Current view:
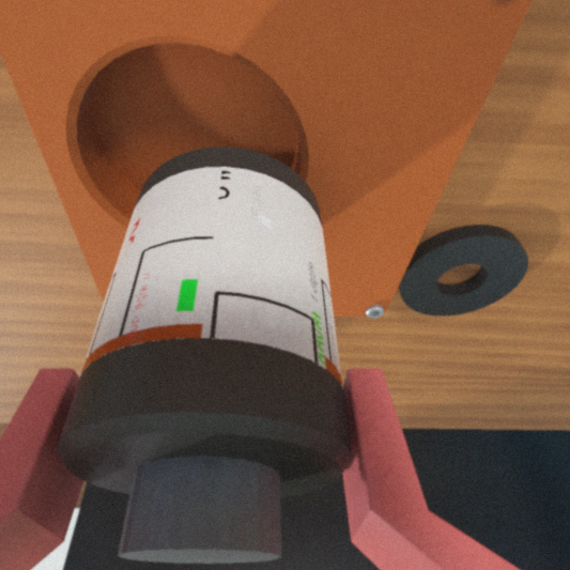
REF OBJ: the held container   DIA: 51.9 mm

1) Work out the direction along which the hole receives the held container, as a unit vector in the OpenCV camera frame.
[0.00, -0.74, 0.67]
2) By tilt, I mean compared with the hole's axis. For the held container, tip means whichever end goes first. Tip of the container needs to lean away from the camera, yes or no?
Yes
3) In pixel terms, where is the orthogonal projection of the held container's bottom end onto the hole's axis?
[187, 183]
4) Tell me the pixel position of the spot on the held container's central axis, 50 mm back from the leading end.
[216, 386]
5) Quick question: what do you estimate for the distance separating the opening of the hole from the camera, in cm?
11.6 cm
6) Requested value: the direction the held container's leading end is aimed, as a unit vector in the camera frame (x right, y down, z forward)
[0.00, -0.77, 0.64]
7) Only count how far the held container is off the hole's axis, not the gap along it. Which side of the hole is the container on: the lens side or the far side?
the far side
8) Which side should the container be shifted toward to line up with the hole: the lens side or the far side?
the lens side
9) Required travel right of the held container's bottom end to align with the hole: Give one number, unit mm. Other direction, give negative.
-13.1
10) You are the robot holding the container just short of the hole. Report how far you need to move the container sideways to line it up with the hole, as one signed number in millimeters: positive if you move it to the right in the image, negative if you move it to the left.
-13.1 mm
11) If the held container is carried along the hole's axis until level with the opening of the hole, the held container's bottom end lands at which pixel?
[232, 205]
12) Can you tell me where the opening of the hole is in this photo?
[191, 167]
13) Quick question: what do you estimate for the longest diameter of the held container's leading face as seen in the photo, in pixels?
168 px
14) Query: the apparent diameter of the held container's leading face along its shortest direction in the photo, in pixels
124 px
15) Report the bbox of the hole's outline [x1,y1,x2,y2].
[74, 46, 301, 246]
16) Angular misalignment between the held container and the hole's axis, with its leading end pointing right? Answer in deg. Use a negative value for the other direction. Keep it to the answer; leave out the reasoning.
-1
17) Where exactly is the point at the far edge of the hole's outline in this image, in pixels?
[183, 245]
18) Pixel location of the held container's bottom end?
[230, 222]
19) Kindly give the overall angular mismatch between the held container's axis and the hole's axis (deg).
2 deg
